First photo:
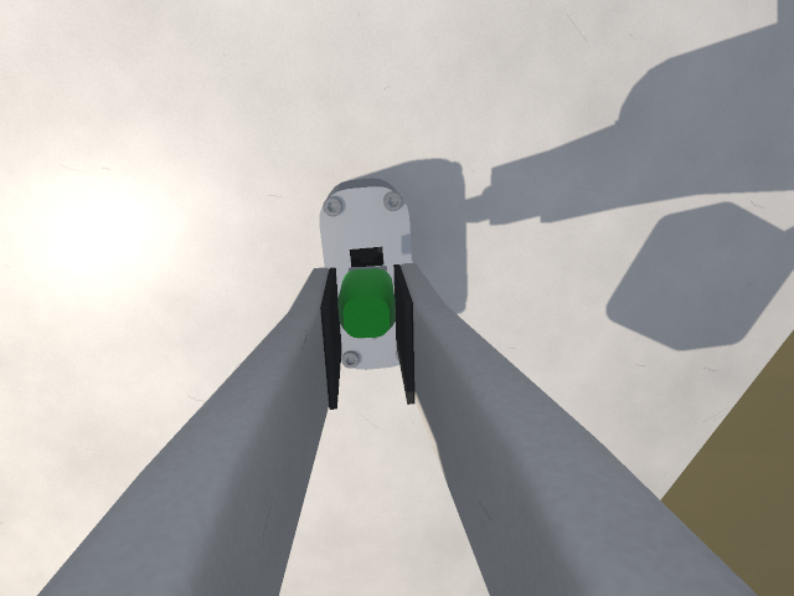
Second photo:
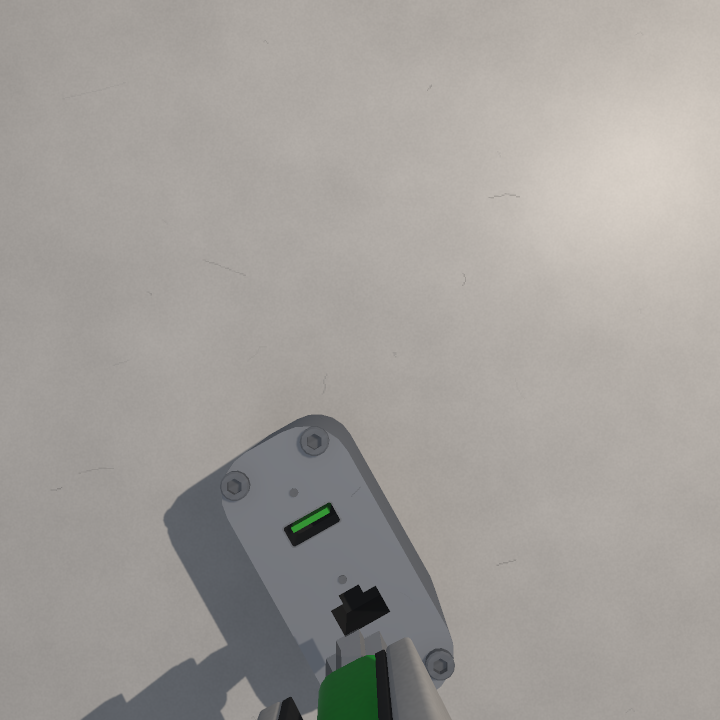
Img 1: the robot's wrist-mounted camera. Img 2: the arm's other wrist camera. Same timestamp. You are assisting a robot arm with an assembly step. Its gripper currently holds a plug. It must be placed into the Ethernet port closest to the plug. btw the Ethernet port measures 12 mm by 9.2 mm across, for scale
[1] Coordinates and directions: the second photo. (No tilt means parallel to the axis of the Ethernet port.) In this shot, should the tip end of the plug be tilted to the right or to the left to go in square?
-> It should be tilted to the right.
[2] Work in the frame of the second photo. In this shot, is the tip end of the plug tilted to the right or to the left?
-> It's tilted to the left.
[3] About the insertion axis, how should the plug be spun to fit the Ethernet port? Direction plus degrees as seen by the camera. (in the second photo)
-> CCW 2.4°
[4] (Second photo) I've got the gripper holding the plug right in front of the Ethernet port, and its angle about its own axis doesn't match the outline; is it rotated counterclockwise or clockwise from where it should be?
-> It's rotated 2.4° clockwise from where it should be.
